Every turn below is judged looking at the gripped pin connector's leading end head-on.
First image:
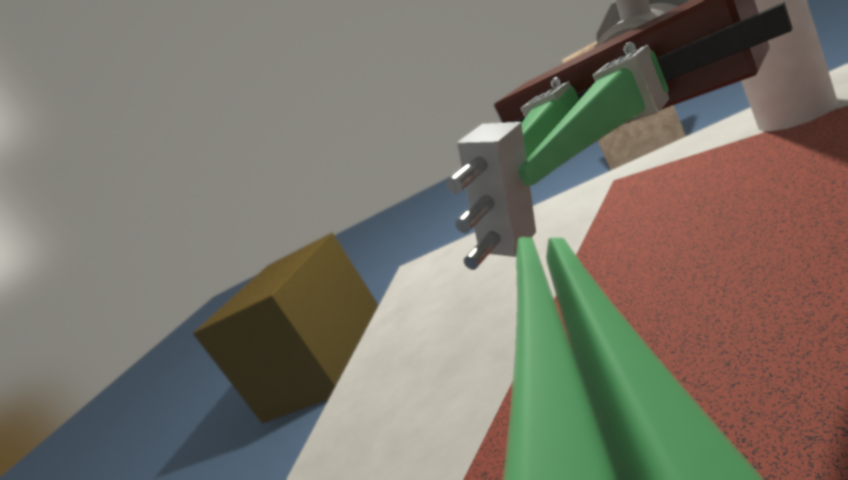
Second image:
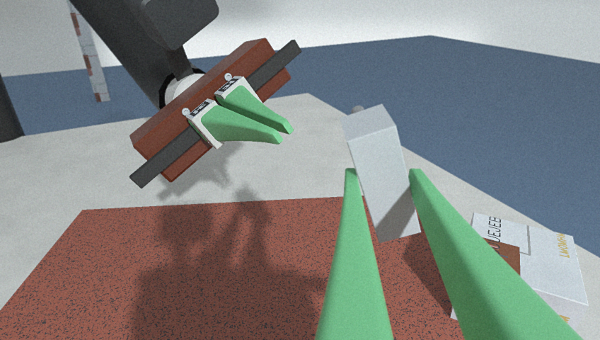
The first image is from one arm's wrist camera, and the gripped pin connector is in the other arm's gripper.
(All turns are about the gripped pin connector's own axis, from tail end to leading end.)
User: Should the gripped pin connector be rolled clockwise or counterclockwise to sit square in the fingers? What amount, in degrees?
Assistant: 19.0 deg counterclockwise

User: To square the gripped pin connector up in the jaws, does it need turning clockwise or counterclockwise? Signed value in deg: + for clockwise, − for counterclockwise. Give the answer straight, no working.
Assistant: -19.0
